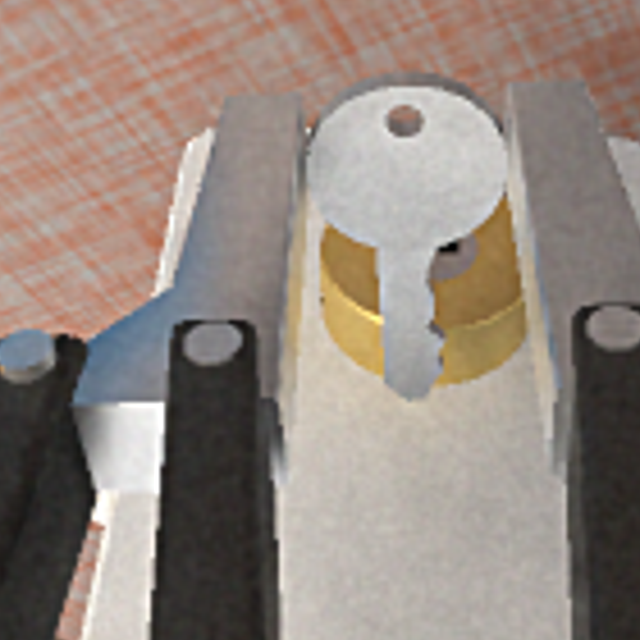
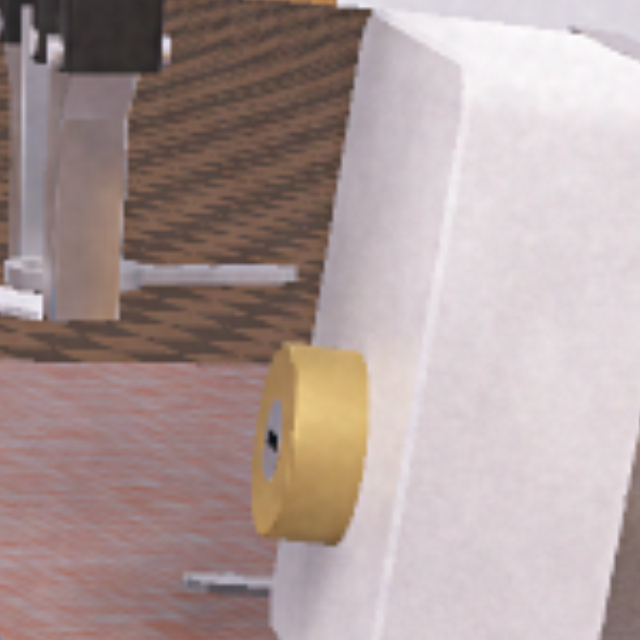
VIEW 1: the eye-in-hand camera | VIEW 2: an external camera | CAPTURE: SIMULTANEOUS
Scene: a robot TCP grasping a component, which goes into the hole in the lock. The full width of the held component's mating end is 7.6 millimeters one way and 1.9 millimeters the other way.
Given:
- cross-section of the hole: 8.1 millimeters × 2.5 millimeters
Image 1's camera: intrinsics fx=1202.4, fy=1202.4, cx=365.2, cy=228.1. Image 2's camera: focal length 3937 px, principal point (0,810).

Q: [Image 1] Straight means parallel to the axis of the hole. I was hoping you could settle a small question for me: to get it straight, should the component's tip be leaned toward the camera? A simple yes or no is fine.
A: No

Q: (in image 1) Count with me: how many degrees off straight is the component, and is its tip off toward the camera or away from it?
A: 6.1 degrees, toward the camera.

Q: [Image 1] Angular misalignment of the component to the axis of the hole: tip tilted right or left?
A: Right

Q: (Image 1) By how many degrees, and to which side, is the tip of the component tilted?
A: 4.3° to the right
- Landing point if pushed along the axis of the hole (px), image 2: (302,274)
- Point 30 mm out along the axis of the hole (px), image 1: (441,79)
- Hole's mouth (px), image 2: (272,440)
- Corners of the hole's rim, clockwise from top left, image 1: (402,239), (458,241), (458,253), (401,251)
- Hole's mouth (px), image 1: (430,246)

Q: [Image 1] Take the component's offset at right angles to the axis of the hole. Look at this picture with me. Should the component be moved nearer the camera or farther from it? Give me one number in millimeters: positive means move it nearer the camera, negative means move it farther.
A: -28 mm

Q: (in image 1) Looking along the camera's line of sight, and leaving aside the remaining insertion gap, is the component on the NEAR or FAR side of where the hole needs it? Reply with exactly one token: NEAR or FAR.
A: NEAR
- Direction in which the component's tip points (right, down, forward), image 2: [0.98, -0.03, 0.17]
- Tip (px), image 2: (294,273)
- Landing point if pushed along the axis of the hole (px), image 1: (415,401)
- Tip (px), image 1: (416,395)
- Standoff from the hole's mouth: 1 mm
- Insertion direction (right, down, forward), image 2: [0.99, 0.10, 0.14]
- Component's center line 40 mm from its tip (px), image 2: (47,273)

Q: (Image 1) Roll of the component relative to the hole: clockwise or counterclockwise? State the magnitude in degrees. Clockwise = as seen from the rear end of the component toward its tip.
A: Counterclockwise, 1.9°

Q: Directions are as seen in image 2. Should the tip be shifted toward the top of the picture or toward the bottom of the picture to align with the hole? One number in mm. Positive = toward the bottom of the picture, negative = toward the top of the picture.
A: 27

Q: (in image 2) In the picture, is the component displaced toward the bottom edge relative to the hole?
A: No

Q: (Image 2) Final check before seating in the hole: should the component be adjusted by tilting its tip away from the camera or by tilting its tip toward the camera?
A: It should be adjusted by tilting its tip 2.8° toward the camera.

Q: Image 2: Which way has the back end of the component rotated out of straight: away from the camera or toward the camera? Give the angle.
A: Toward the camera, 2.8°
